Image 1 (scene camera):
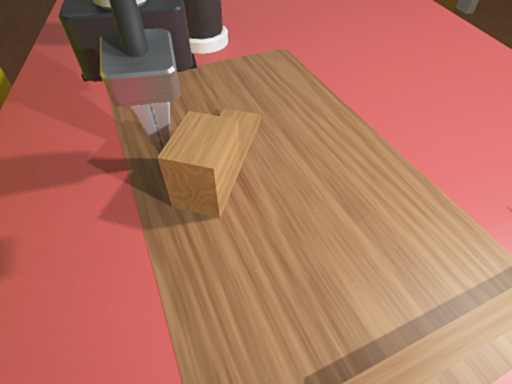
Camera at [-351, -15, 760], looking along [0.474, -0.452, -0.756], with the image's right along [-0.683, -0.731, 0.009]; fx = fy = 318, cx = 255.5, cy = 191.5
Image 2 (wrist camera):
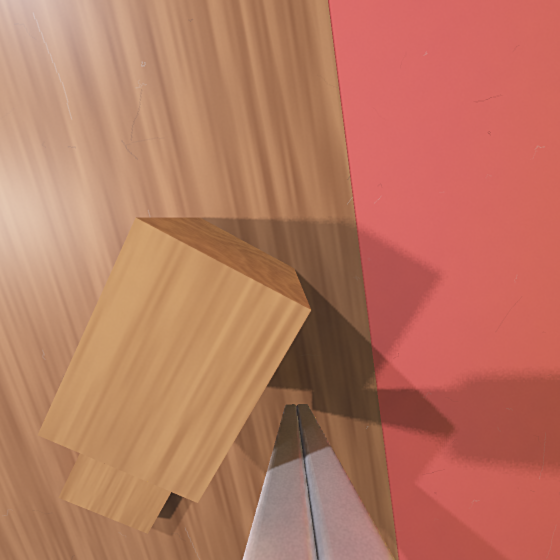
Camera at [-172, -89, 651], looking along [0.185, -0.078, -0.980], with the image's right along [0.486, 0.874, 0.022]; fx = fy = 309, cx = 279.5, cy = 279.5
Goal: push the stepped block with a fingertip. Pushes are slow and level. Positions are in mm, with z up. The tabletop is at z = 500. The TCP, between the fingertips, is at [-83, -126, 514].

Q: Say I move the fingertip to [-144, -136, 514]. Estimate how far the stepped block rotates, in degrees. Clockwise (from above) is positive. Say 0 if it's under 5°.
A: -18

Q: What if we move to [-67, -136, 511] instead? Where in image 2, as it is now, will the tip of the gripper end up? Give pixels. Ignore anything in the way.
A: [293, 443]

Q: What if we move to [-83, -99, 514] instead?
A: [343, 389]
